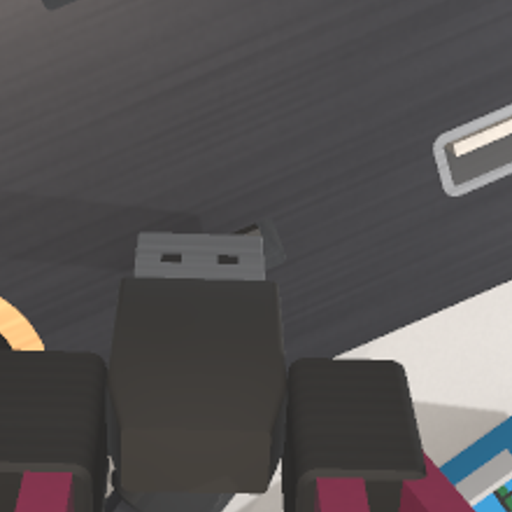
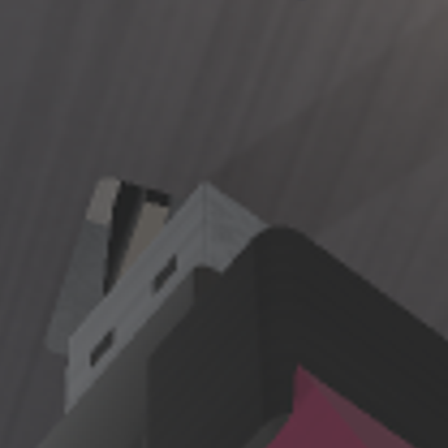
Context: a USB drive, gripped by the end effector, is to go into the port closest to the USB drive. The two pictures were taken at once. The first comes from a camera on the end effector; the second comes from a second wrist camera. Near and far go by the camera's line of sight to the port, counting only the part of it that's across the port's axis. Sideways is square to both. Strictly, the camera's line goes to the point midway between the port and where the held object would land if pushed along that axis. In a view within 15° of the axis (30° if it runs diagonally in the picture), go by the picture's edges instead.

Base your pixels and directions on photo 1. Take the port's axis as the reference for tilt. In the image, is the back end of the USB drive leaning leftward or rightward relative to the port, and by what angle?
Leftward, 13°

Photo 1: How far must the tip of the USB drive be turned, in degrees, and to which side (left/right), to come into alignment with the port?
13 degrees, left

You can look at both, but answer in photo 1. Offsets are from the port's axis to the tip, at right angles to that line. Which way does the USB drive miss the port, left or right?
left

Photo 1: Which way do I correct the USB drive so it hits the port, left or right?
right

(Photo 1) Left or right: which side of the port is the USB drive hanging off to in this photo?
left

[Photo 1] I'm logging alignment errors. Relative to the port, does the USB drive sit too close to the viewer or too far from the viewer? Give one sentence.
It sits too close to the viewer.

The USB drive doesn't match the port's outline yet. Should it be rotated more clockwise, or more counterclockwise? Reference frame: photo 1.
It should be rotated more counterclockwise.
